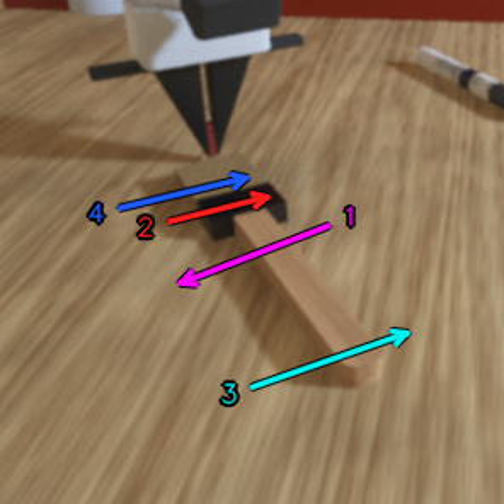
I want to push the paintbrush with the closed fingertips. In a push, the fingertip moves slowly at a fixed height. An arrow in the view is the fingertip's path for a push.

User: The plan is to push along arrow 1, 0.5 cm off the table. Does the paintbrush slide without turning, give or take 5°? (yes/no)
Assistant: no
